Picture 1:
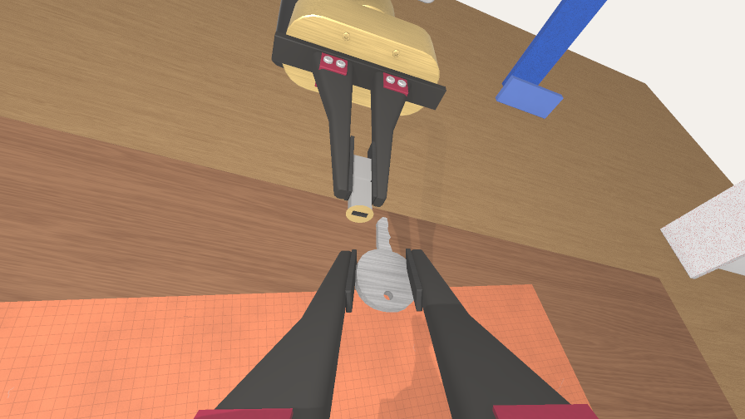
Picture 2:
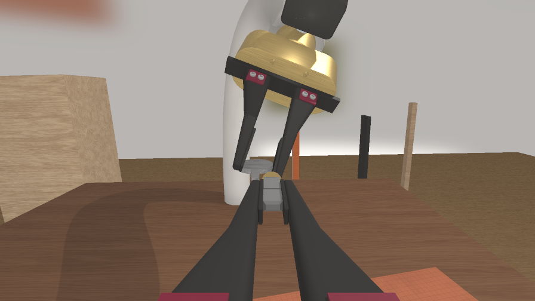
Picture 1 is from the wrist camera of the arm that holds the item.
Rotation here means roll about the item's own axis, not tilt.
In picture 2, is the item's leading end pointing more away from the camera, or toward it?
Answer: toward
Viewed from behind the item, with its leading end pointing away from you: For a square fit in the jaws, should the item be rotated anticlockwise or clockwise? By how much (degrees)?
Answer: anticlockwise, 20°
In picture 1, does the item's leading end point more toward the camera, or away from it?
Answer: away
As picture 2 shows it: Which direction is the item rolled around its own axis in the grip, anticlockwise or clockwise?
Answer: anticlockwise
